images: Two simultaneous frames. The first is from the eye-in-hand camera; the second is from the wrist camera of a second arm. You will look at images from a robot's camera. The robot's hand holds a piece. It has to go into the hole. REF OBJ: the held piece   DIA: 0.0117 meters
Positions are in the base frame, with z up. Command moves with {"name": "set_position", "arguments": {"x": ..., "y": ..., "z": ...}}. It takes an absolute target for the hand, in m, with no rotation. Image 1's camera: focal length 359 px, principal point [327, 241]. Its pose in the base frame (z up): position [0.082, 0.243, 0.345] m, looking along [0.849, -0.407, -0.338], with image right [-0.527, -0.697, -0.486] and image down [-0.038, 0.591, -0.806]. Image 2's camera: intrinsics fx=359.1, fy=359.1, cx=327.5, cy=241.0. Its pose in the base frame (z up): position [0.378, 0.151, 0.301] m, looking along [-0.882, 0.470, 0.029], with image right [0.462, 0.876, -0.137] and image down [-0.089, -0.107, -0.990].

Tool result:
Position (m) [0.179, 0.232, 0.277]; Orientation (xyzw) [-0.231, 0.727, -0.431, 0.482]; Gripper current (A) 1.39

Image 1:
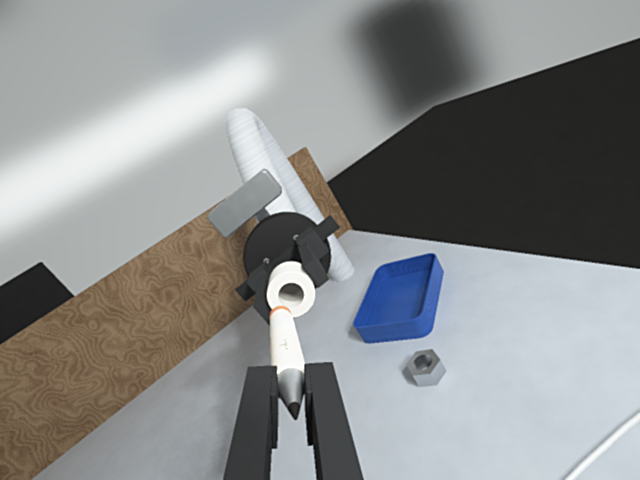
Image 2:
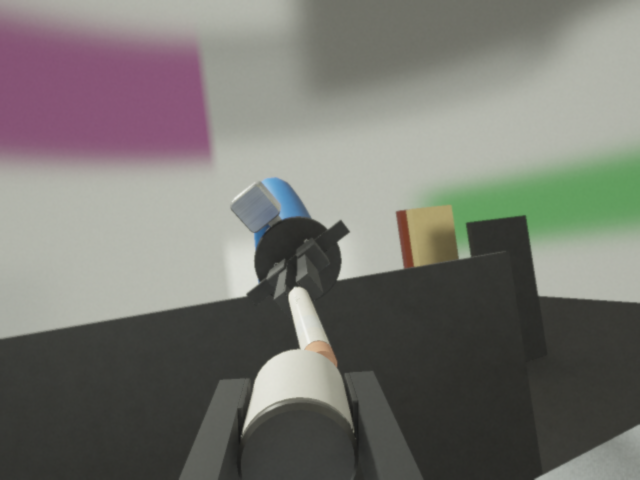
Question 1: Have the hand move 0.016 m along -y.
{"name": "set_position", "arguments": {"x": 0.179, "y": 0.216, "z": 0.277}}

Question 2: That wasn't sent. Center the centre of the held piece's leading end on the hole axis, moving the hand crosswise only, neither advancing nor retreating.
{"name": "set_position", "arguments": {"x": 0.176, "y": 0.225, "z": 0.279}}
